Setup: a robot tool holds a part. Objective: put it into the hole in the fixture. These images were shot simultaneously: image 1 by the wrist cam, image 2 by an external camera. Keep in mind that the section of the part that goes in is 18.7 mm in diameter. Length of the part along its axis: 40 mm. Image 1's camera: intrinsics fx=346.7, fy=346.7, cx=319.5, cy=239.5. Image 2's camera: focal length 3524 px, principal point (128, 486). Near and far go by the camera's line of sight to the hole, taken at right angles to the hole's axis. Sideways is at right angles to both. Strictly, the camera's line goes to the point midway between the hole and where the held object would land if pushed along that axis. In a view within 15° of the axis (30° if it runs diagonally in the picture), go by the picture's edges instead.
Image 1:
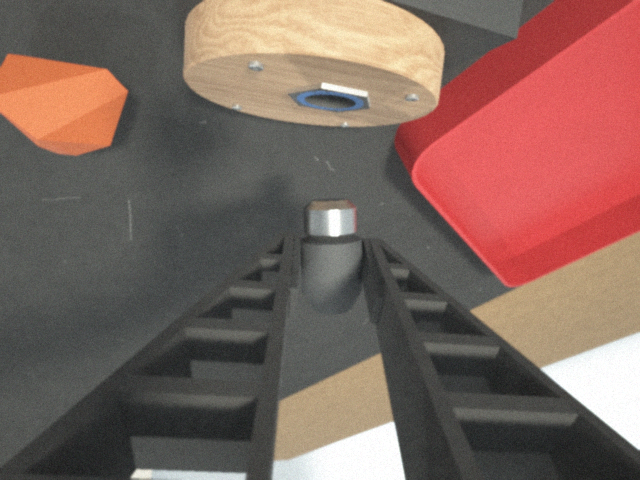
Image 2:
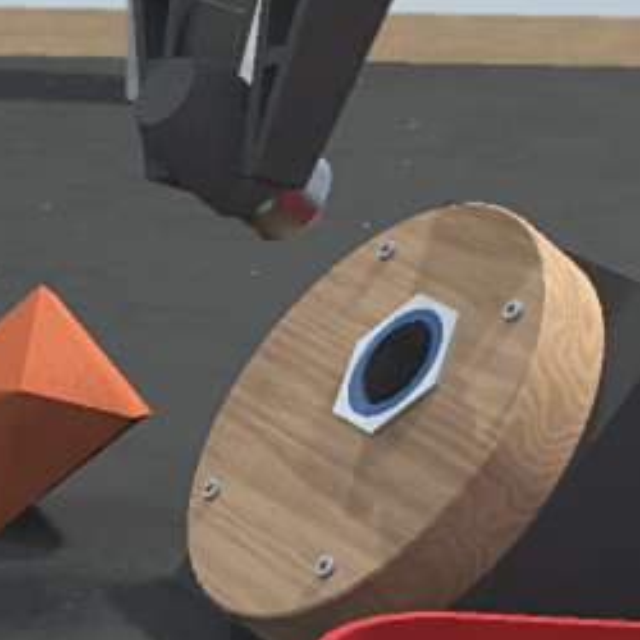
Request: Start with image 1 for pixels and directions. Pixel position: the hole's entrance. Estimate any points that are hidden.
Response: (330, 101)
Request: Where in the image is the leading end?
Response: (329, 199)
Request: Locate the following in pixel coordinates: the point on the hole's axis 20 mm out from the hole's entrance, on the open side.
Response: (325, 156)
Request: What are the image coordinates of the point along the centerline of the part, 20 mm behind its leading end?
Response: (330, 255)
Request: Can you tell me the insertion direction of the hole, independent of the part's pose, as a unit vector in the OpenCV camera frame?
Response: [0.09, -0.99, -0.14]
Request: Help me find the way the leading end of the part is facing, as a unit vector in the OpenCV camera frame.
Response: [-0.03, -0.98, -0.18]
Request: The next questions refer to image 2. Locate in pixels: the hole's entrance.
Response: (395, 362)
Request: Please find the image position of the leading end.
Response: (301, 206)
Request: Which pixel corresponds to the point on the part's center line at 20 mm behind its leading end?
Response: (233, 149)
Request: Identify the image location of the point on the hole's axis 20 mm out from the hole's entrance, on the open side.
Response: (324, 305)
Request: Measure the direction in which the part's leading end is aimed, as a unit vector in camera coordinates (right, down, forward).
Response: [0.66, 0.48, 0.58]
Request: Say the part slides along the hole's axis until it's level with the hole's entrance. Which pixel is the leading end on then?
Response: (429, 310)
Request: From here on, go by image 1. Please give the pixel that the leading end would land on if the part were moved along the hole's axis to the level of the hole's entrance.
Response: (339, 93)
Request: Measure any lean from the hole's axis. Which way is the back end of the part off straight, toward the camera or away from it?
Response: Away from the camera, by 3°.
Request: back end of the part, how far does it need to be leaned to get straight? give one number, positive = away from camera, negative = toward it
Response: -3°
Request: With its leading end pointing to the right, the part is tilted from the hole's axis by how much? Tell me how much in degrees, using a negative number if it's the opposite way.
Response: -7
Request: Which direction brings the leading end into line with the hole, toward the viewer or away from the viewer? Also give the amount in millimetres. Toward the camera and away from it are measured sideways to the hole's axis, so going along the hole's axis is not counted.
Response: 11.6 mm away
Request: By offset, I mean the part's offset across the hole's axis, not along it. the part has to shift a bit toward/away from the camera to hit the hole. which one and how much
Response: away, 11.6 mm
